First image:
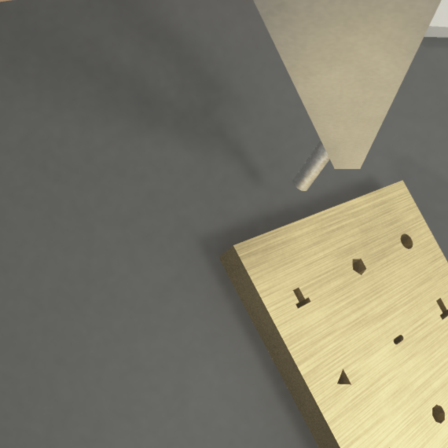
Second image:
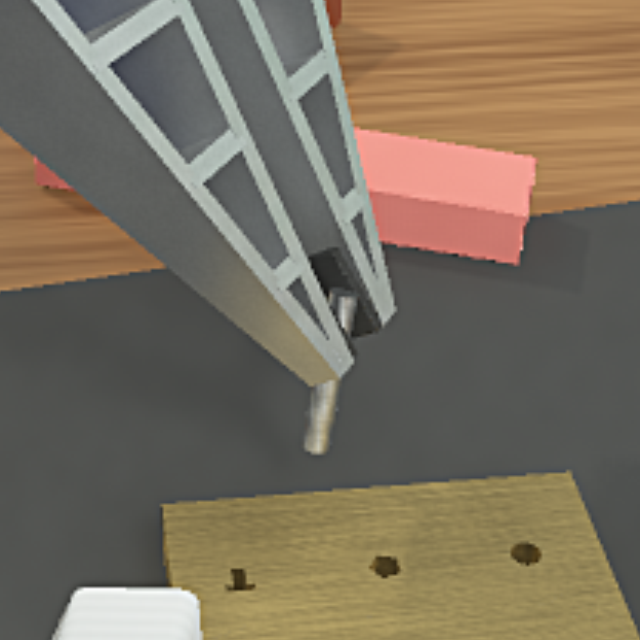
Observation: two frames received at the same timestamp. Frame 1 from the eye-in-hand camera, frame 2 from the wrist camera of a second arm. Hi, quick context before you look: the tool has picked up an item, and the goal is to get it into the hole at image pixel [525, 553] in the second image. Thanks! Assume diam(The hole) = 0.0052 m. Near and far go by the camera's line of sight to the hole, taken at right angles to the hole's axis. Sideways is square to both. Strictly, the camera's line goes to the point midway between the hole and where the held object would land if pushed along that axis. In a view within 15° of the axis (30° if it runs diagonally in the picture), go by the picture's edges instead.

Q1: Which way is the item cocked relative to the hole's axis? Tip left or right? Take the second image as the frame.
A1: left

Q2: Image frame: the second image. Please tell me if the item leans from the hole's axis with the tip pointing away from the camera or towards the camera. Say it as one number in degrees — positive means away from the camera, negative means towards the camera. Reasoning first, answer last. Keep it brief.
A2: If it were straight, the item would be seen about 49° from end-on
It's seen about 67° from end-on
Its rear end leans 67 - 49 = 18° away from the camera, so its tip points towards the camera
Final answer: -18

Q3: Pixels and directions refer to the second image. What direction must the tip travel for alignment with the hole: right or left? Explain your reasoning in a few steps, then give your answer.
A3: Tip at (314, 447), hole at (525, 553)
Gap along the axis ≈ 2.4 mm
Pushed straight in, it lands at (314, 457)
Its miss has a component of 221.3 px left
Scale that way ≈ 5.96 px/mm
Offset = 221.3 / 5.96 = 37.1 mm
Final answer: right

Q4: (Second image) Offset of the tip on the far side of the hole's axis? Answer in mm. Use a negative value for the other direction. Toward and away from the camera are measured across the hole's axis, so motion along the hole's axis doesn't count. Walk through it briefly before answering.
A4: The second image: tip at (314, 447), hole at (525, 553)
The first image: tip at (300, 184), hole at (406, 241)
Let g be the gap along the axis, d the offset away from the second image's camera, and s the offset to the right in the second image
s ≈ -37.2 mm
In the second image it looks 11.0 mm out along the axis: 0.72 g + 0.69 d + 0.07 s = 11.0
In the first image it looks -27.6 mm across the axis (down is positive): -0.95 d + 0.3 s = -27.6
Solving: g = 2.3 mm, d = 17.3 mm
Final answer: 17.3
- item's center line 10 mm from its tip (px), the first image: (319, 158)
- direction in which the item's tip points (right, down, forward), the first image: [-0.54, 0.63, 0.56]
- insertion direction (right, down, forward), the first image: [-0.59, 0.35, 0.72]
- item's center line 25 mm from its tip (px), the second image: (340, 310)
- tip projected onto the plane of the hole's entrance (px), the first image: (295, 188)

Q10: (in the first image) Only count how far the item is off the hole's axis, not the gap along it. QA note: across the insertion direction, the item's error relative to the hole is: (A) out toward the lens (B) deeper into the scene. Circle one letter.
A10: A
